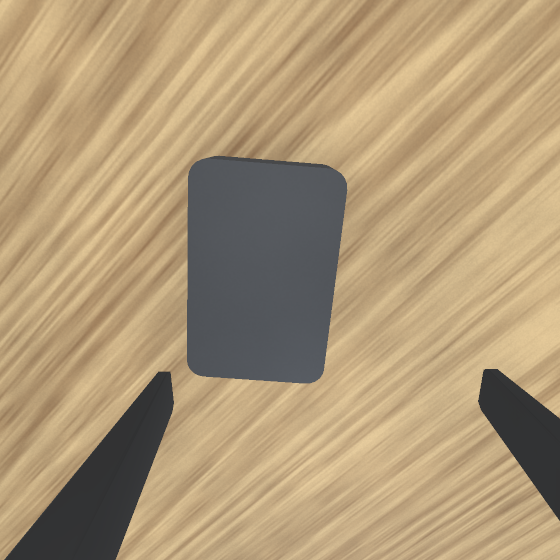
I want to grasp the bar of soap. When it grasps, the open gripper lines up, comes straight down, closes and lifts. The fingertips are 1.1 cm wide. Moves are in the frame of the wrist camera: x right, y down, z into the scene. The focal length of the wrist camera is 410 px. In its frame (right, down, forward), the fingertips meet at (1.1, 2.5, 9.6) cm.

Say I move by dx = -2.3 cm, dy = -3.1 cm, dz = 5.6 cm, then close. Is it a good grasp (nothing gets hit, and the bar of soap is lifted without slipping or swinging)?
Yes

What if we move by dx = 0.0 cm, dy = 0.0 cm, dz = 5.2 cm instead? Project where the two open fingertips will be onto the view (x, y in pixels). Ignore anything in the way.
(210, 349) and (409, 348)

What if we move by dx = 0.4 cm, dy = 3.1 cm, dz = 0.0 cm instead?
(189, 520) and (498, 518)

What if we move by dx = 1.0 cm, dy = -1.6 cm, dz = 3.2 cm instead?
(231, 308) and (463, 306)

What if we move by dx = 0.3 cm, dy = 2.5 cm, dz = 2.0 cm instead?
(202, 457) and (457, 456)
